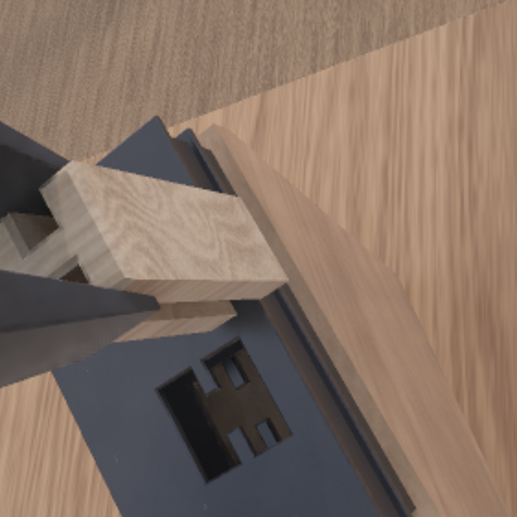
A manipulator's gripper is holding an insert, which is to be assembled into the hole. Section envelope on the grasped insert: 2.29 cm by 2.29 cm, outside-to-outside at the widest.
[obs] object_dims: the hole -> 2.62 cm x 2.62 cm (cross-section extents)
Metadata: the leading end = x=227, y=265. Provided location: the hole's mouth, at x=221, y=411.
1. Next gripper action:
Move the insert 35.0 mm toward the bottom of the picture and 6.1 mm away from the viewer. Then slide it straight in.

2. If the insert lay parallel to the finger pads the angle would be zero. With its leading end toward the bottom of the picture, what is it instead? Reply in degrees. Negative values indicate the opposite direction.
-1.9
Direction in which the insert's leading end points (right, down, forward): [0.47, -0.04, 0.88]
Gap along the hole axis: 2.6 mm
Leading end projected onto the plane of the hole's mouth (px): x=232, y=265
